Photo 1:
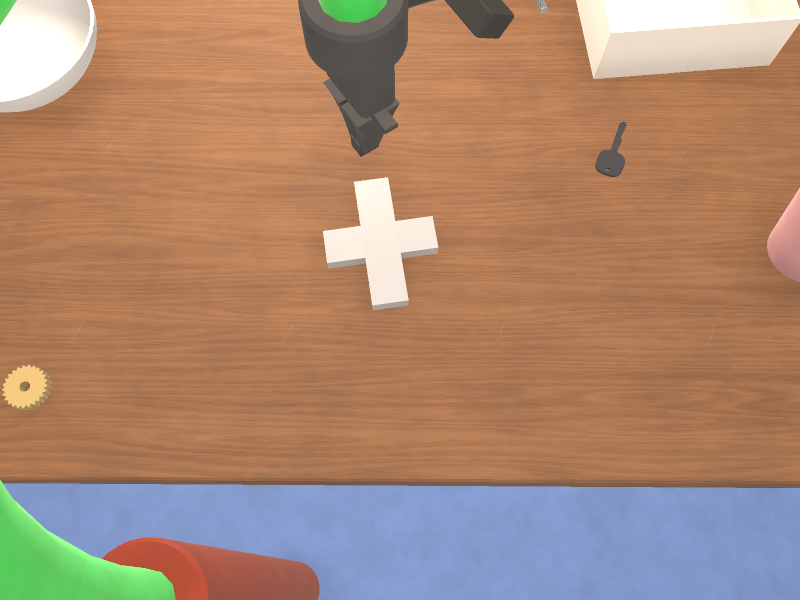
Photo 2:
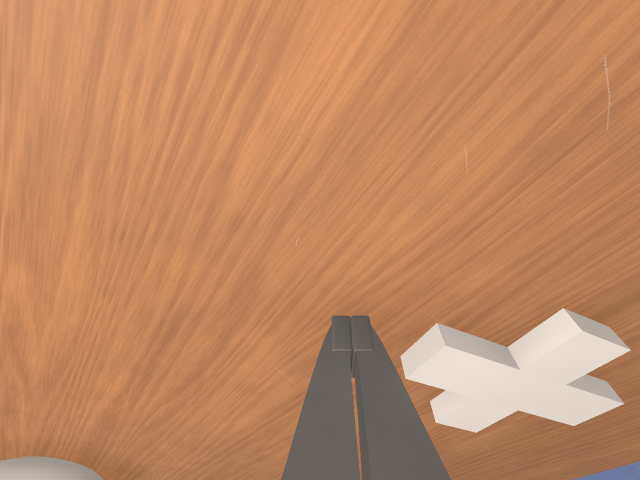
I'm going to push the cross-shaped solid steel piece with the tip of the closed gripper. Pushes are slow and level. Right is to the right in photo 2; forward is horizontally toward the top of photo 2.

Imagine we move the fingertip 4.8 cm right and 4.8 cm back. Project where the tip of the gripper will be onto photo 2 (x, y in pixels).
(435, 387)

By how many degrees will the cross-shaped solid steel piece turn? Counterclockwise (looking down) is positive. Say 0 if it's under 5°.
23

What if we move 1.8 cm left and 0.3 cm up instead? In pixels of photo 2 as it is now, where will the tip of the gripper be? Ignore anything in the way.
(307, 334)

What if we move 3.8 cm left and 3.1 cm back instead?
(270, 367)
